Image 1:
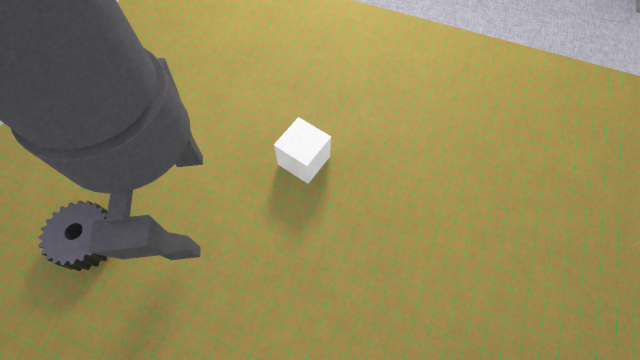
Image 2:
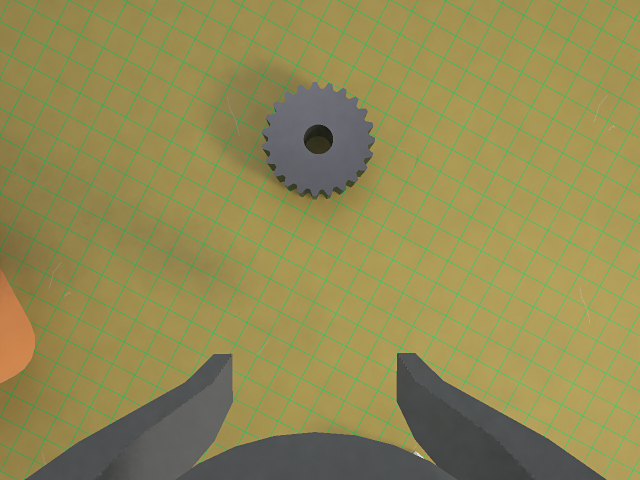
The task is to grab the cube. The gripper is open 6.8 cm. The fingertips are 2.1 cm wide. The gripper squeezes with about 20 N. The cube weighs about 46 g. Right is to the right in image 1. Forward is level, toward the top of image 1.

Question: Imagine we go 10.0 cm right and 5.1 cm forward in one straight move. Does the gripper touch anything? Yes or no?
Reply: No
